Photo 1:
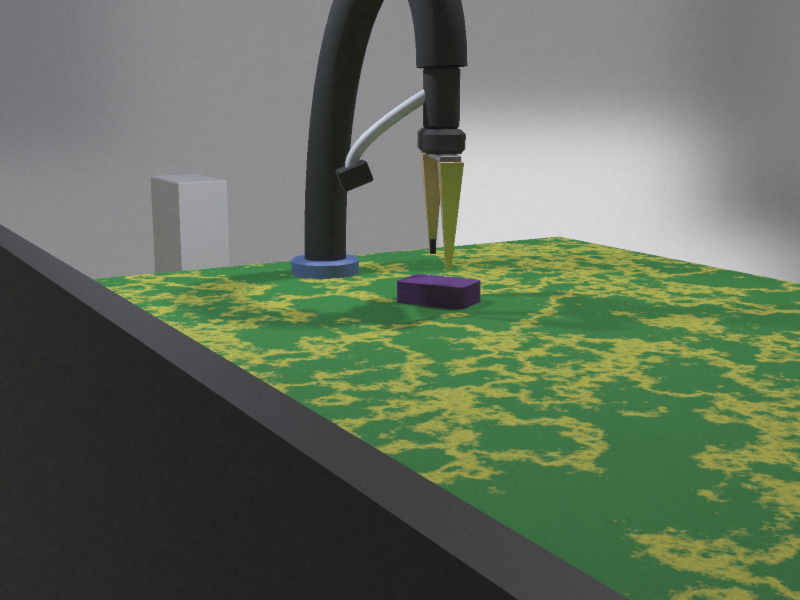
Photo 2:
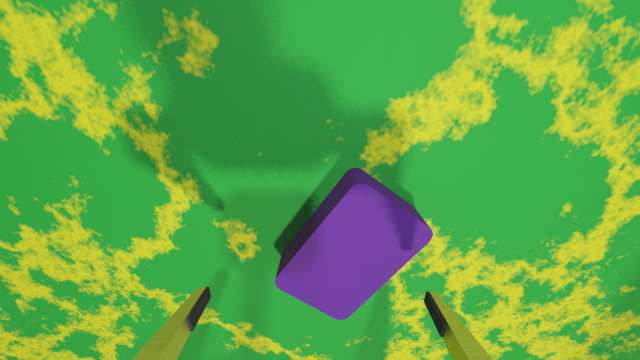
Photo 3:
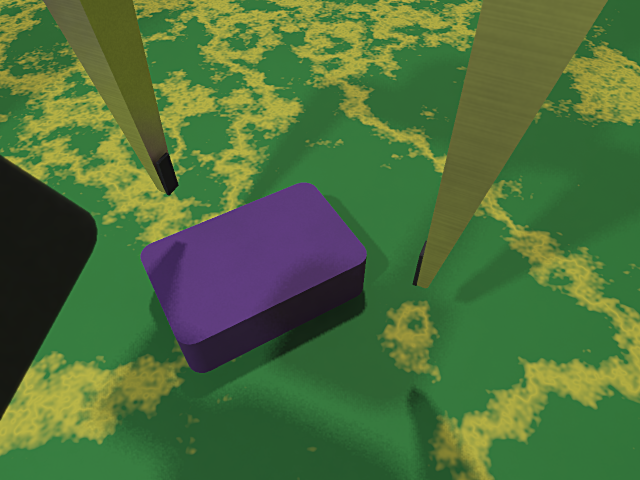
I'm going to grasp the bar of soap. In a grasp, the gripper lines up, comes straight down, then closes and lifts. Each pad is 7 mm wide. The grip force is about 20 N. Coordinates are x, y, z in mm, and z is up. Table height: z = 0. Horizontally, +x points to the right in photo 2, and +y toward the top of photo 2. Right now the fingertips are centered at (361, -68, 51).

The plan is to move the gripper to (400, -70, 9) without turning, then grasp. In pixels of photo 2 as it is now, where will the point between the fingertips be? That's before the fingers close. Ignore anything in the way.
(379, 243)

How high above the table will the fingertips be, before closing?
9 mm

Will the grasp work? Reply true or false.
false
